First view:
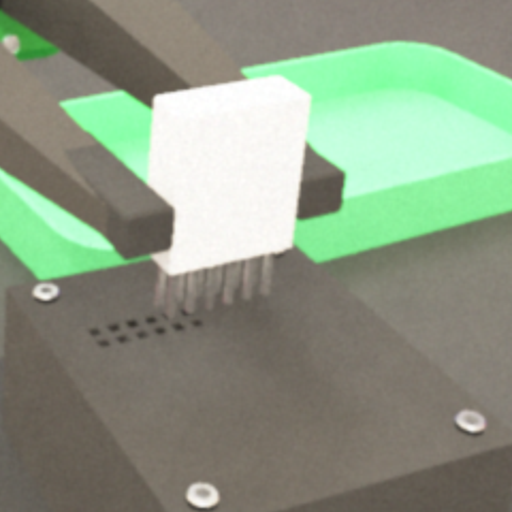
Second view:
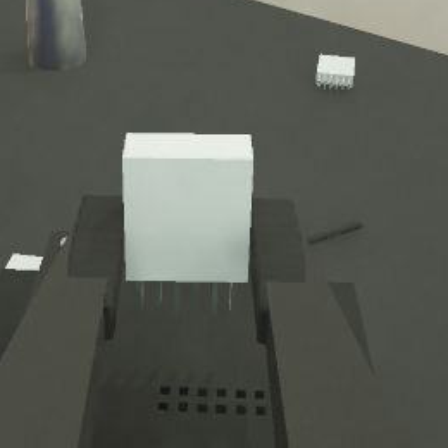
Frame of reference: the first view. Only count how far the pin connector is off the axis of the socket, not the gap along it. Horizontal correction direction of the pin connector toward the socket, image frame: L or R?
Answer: L
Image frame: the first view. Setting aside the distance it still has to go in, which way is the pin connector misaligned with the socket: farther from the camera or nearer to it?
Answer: Nearer
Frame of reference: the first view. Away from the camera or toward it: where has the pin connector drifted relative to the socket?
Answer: Toward it
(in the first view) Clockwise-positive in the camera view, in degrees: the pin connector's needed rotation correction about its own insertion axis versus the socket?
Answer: 2°
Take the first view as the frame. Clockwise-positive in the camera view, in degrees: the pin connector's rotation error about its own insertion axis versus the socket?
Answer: -2°
